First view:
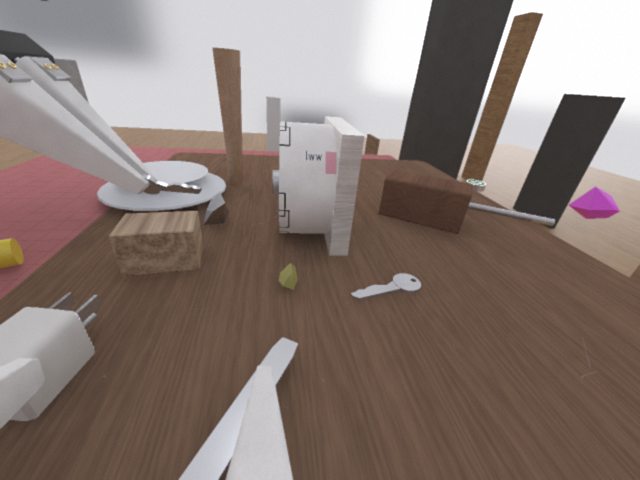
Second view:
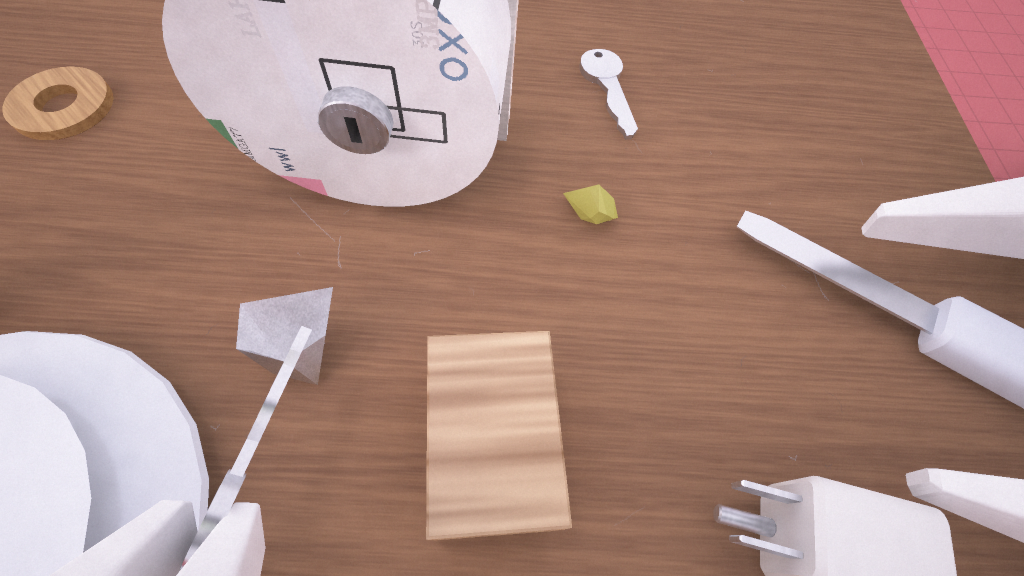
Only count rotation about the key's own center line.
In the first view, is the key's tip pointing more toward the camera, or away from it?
Toward
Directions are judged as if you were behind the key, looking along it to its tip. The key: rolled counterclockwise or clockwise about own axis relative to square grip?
Clockwise
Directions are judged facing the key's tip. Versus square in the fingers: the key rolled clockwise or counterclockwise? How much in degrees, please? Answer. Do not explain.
24 degrees counterclockwise
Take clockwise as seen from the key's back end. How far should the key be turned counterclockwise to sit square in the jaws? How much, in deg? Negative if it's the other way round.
24
